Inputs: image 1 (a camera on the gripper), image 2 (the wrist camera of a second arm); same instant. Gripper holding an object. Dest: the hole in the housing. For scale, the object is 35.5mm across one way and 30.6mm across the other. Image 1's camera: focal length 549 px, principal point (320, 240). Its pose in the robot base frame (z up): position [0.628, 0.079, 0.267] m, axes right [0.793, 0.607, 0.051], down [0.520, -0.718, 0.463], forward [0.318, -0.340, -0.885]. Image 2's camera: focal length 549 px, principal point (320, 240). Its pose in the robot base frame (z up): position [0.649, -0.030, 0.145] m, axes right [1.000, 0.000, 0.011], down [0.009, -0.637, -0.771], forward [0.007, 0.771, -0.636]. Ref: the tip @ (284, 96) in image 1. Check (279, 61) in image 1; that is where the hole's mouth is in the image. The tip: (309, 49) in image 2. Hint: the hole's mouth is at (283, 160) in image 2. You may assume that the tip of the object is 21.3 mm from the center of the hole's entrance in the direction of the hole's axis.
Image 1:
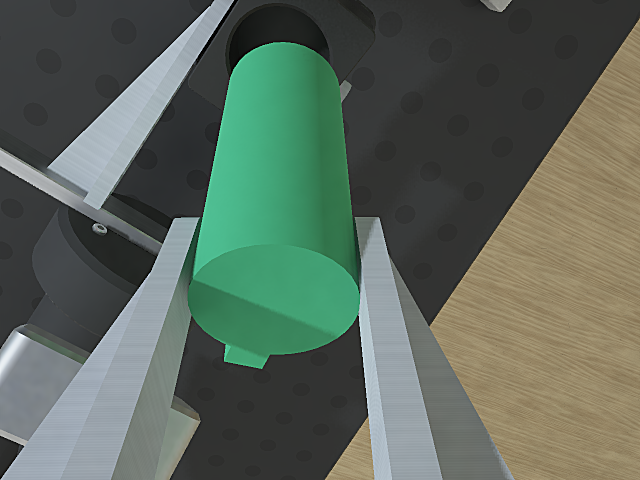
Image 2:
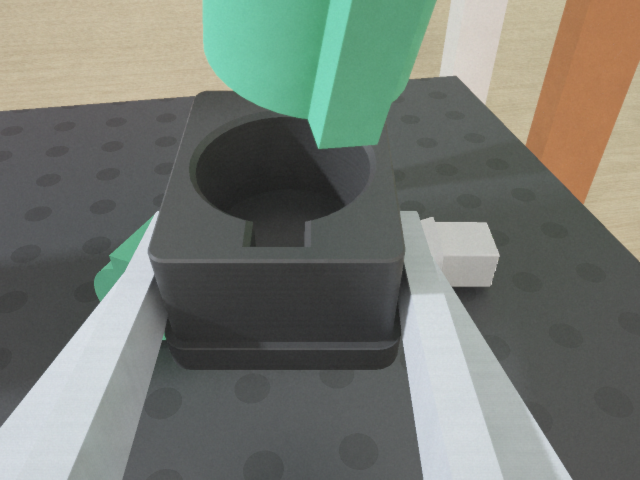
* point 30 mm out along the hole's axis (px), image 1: (269, 90)
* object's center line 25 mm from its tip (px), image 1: (282, 148)
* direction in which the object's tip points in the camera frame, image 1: [-0.02, -0.70, 0.72]
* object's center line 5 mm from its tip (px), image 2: (314, 18)
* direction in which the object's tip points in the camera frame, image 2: [-0.16, 0.58, 0.79]
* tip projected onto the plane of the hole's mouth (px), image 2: (310, 165)
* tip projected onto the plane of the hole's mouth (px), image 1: (289, 75)

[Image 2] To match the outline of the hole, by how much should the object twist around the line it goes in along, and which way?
Clockwise, 16°.

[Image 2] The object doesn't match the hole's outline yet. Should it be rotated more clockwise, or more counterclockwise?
It should be rotated more clockwise.

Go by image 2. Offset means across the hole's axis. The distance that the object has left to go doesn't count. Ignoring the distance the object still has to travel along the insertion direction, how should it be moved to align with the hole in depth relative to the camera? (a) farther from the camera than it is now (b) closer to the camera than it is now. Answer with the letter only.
a

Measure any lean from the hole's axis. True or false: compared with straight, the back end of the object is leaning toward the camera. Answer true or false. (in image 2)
true

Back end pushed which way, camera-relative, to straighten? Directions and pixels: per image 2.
Away from the camera.

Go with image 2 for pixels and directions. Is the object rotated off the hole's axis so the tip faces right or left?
left

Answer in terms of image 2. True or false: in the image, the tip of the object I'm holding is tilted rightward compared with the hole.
False

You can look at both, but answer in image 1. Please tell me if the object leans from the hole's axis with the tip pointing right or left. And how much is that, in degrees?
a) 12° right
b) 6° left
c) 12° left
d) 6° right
b
